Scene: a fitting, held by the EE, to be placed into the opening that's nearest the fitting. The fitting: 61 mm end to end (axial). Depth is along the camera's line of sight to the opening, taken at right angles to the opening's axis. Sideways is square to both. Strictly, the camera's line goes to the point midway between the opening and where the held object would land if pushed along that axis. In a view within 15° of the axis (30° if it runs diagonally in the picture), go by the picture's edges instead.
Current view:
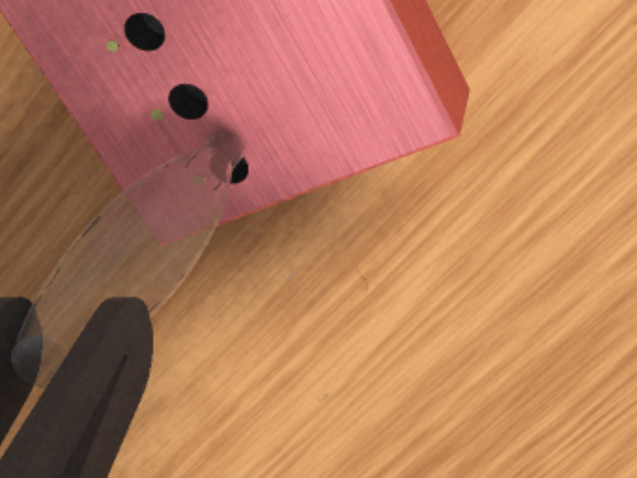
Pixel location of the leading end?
(226, 148)
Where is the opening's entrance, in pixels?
(229, 167)
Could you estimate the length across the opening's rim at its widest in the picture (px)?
40 px
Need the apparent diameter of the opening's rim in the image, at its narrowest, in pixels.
33 px
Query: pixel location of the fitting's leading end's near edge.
(235, 134)
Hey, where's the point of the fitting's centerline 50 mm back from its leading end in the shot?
(86, 311)
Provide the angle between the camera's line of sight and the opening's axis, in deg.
35 degrees
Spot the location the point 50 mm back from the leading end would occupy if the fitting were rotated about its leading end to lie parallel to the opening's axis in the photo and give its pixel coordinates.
(101, 333)
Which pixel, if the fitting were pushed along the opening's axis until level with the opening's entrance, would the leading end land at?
(227, 147)
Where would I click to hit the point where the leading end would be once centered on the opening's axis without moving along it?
(228, 168)
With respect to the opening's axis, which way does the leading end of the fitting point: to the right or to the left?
right
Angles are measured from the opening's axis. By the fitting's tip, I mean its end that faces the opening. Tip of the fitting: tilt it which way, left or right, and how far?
4° to the left
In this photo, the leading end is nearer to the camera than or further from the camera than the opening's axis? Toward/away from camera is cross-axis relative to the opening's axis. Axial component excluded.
nearer
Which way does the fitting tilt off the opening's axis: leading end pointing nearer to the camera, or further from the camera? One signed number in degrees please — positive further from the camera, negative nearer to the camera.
2
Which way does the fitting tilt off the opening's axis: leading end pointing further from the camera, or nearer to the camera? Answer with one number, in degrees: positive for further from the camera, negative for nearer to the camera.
2
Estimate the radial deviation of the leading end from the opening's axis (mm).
4.0 mm
